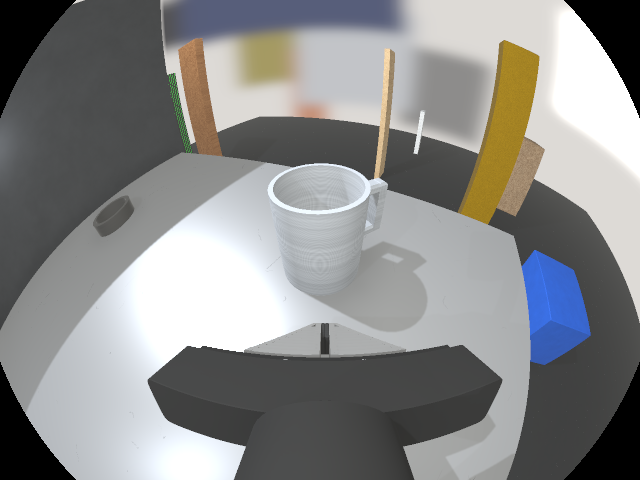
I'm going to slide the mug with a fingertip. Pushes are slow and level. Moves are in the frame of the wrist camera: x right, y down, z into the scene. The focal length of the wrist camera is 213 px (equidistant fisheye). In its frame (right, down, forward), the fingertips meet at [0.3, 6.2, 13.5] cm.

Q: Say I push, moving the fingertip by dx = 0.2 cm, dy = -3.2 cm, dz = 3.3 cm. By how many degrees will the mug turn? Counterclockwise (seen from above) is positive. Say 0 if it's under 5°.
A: 0

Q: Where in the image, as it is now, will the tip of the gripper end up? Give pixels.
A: [326, 277]

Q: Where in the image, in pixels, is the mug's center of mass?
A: [327, 232]
